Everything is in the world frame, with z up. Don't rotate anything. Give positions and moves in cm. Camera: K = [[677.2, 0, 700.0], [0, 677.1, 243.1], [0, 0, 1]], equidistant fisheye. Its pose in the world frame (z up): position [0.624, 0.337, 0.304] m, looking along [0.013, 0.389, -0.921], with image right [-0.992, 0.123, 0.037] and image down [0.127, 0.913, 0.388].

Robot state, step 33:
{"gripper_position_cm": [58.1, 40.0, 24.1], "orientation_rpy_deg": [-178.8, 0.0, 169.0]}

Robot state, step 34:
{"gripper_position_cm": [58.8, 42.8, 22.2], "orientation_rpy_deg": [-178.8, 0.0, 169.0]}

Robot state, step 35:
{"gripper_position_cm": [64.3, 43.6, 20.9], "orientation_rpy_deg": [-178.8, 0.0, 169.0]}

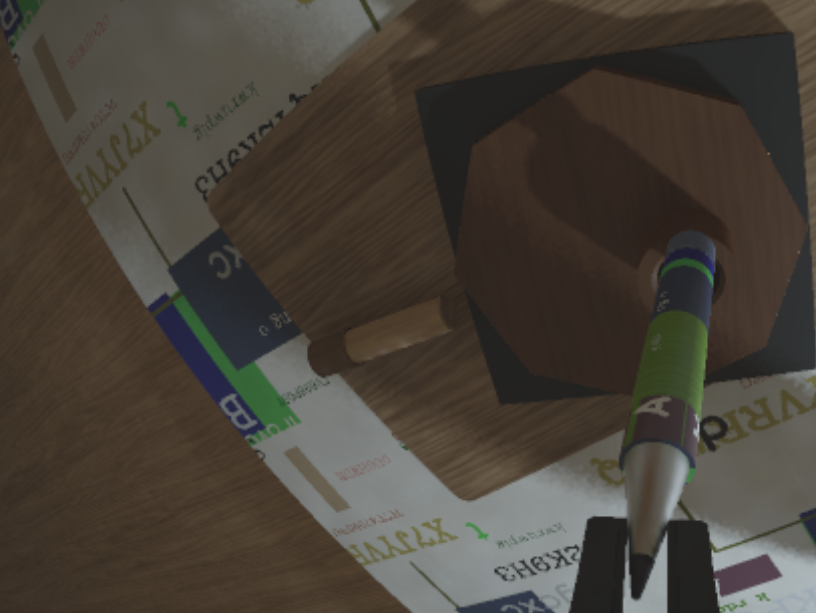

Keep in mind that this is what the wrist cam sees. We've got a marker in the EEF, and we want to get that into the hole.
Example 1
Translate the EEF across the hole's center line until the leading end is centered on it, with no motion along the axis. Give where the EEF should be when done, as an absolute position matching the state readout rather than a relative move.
[64.6, 44.9, 20.9]

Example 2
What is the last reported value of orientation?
[-178.8, 0.0, 169.0]
